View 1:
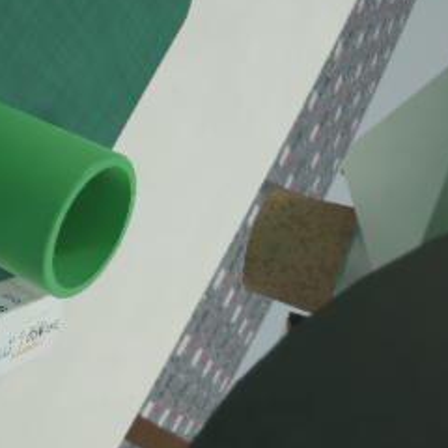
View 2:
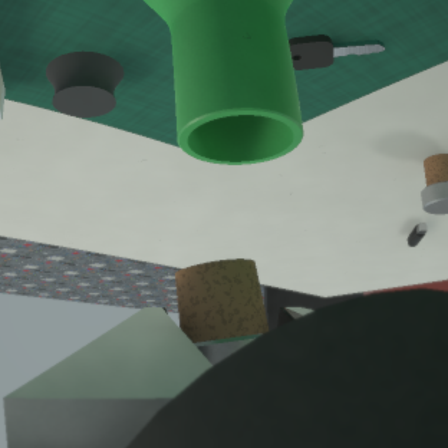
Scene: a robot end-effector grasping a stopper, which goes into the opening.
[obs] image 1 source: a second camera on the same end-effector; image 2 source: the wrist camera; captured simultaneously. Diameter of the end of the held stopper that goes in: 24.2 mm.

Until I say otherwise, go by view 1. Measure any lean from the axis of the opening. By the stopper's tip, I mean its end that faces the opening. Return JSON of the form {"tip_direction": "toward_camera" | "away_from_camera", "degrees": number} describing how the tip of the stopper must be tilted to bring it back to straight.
{"tip_direction": "toward_camera", "degrees": 3}
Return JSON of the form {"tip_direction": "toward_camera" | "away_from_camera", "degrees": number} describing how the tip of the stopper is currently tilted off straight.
{"tip_direction": "away_from_camera", "degrees": 3}
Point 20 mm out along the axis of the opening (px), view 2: (246, 222)
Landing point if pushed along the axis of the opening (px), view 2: (211, 189)
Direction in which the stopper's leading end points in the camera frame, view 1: [-0.88, -0.26, 0.39]
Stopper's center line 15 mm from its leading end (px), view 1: (328, 259)
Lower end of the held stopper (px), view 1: (263, 240)
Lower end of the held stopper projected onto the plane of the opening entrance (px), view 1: (172, 199)
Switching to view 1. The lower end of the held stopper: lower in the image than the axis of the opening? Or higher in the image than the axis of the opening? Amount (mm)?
Higher, 12.2 mm
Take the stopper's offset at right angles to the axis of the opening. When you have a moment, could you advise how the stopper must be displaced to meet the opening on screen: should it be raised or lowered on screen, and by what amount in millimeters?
Lowered, 12.2 mm
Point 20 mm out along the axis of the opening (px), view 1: (186, 273)
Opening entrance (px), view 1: (94, 228)
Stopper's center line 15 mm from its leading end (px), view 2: (223, 321)
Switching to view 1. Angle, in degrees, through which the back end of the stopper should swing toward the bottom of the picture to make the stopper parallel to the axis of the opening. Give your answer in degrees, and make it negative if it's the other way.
7
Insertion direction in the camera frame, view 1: [-0.85, -0.38, 0.35]
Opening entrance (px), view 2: (240, 140)
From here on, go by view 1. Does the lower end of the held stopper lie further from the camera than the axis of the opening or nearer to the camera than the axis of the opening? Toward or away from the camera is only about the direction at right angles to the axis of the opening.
Further
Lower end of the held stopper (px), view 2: (215, 268)
